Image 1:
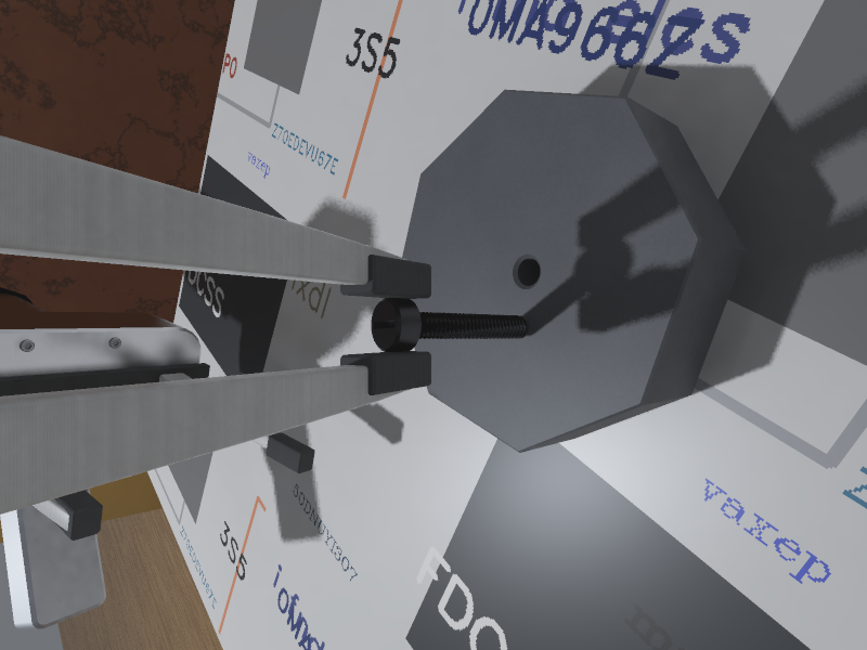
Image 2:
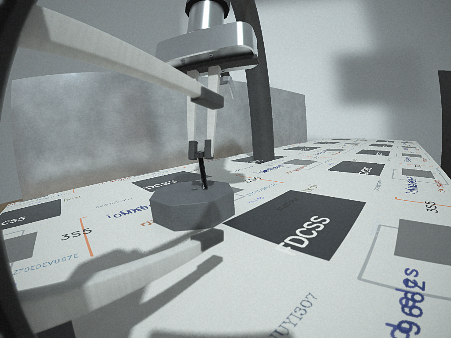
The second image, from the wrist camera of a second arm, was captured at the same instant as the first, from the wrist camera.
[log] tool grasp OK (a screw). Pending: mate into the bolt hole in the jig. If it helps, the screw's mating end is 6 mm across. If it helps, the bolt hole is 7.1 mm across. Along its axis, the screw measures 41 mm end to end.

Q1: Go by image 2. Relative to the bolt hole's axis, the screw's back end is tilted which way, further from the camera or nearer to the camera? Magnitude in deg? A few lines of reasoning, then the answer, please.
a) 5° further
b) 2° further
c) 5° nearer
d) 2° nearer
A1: If it were straight, the screw would be seen about 74° from end-on
It's seen about 69° from end-on
Its back end leans 74 - 69 = 5° nearer to the camera, so its tip points further from the camera
Answer: c
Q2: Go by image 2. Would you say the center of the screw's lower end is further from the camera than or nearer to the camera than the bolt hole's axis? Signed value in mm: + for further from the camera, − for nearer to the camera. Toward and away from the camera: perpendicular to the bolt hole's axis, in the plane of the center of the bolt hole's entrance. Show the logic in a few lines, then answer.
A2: Image 2: tip at [205, 188], bolt hole at [194, 189]
Image 1: tip at [520, 327], bolt hole at [526, 271]
Let g be the gap along the axis, d the offset away from image 2's camera, and s the offset to the right in image 2
s ≈ 12.3 mm
In image 2 it looks -0.4 mm out along the axis: 0.96 g + 0.27 d - 0.01 s = -0.4
In image 1 it looks -0.3 mm out along the axis: 0.6 g - 0.65 d - 0.46 s = -0.3
Solving: g = 1.6 mm, d = -6.8 mm
Answer: -6.8
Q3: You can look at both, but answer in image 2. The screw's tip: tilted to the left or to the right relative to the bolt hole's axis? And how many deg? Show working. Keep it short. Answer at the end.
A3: Tip at [205, 188]
30 mm back along its center line: [201, 161]
If it were straight, that would be at [202, 161]
The difference has a component of 1.7 px to the left
At about 0.95 px/mm, that's 1.7 / 0.95 = 1.8 mm
Its back end leans asin(1.8 / 30) = 3° that way, so its tip points to the right
Answer: right, 3°
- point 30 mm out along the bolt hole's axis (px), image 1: [442, 262]
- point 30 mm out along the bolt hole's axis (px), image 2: [191, 162]
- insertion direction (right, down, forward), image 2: [0.07, 0.98, 0.19]
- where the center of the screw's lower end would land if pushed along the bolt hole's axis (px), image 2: [205, 189]
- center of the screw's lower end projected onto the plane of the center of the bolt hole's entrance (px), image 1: [524, 327]
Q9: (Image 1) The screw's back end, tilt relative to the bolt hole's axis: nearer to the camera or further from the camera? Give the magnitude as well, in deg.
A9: further, 6°
